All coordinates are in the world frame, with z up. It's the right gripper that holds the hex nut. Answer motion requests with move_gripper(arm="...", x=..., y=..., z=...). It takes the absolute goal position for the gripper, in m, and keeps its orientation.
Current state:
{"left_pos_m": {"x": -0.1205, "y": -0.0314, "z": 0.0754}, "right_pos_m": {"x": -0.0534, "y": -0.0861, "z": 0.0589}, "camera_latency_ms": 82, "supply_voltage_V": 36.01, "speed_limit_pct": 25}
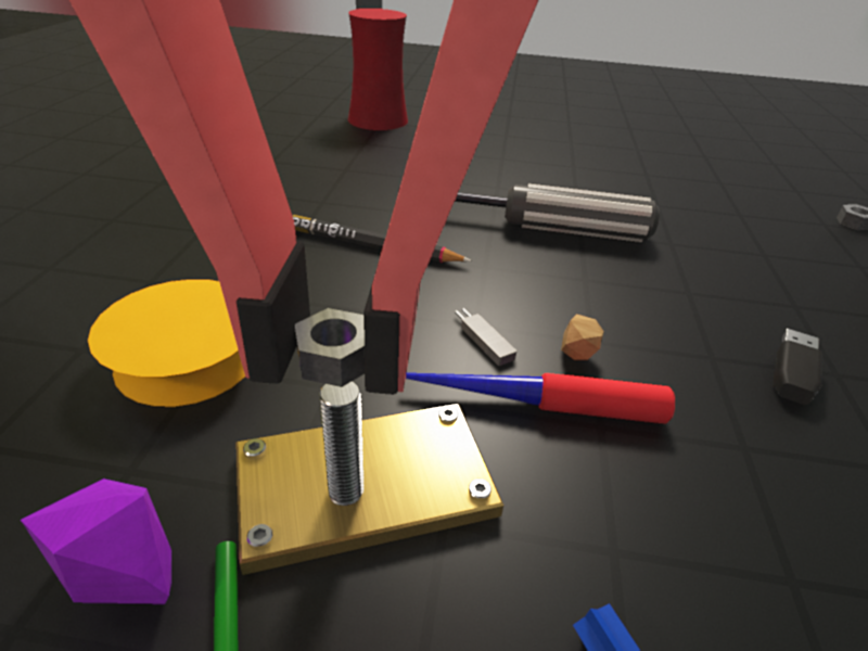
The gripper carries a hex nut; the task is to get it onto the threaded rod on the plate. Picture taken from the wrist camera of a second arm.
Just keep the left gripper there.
move_gripper(arm="left", x=-0.1205, y=-0.0314, z=0.0754)
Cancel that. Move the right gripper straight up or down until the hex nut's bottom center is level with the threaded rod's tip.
move_gripper(arm="right", x=-0.0534, y=-0.0861, z=0.0478)
